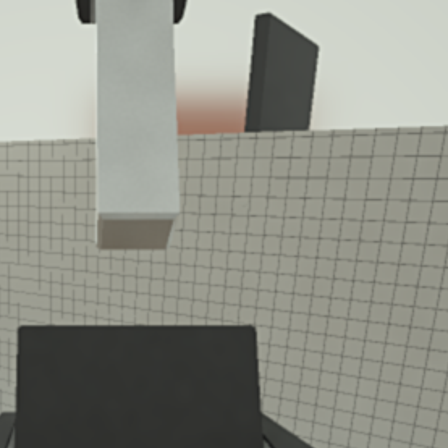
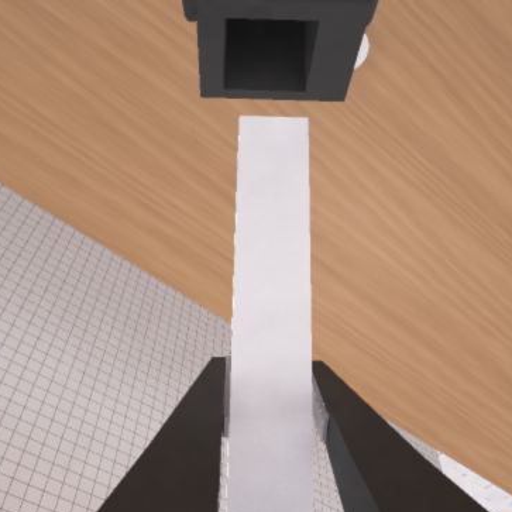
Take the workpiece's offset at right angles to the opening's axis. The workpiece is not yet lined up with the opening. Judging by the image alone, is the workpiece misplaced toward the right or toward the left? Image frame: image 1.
Toward the left
